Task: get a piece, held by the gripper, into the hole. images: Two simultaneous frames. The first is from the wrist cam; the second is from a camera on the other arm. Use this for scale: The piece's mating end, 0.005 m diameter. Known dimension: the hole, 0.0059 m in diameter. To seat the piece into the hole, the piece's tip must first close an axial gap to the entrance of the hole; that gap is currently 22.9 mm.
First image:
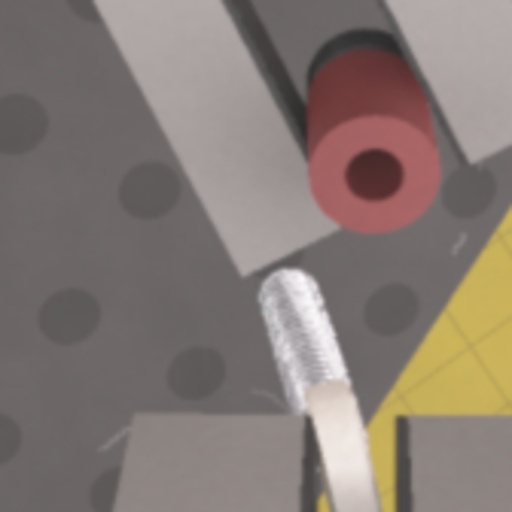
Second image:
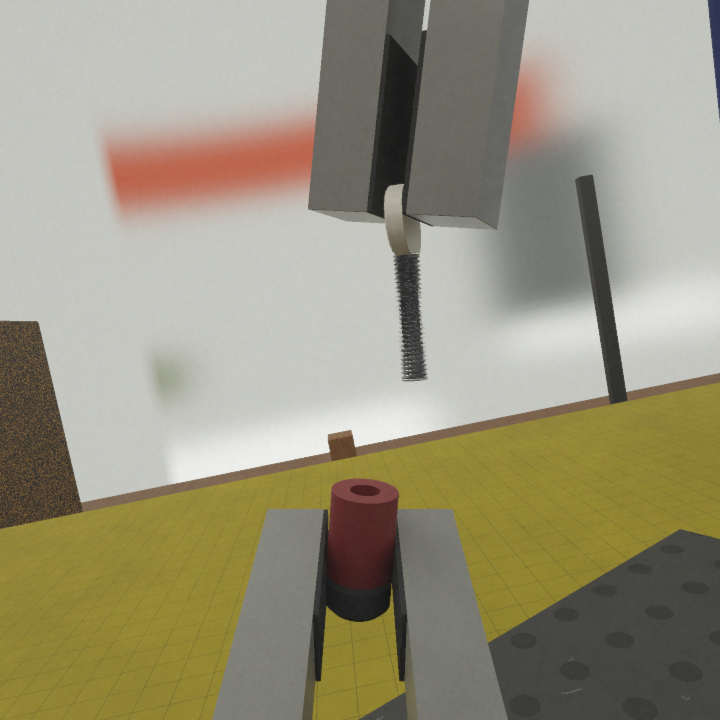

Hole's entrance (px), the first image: (374, 175)
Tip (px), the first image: (288, 292)
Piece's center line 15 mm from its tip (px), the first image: (318, 391)
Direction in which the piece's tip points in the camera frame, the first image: [-0.20, -0.34, 0.92]
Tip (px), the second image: (414, 379)
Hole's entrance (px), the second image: (365, 490)
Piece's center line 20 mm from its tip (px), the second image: (407, 268)
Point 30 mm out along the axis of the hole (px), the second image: (376, 335)
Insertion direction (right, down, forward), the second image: [-0.07, 0.99, 0.13]
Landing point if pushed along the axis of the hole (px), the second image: (404, 501)
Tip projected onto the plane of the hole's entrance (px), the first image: (288, 169)
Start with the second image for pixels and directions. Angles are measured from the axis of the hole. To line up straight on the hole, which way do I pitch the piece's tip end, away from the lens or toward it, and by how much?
Away from the lens, 3°
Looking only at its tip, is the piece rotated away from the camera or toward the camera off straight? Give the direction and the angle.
Toward the camera, 3°
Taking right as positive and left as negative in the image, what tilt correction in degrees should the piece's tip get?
-9°
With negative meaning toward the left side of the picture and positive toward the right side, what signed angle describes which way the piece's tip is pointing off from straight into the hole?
+9°
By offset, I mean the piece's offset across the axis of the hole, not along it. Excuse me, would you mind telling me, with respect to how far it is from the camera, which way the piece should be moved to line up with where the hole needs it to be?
Farther from the camera
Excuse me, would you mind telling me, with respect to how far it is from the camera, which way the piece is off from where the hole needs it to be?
Too near the camera
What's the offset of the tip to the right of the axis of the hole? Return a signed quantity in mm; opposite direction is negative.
7.6
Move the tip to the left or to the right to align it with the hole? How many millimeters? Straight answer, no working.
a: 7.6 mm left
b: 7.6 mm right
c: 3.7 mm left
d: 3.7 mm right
a
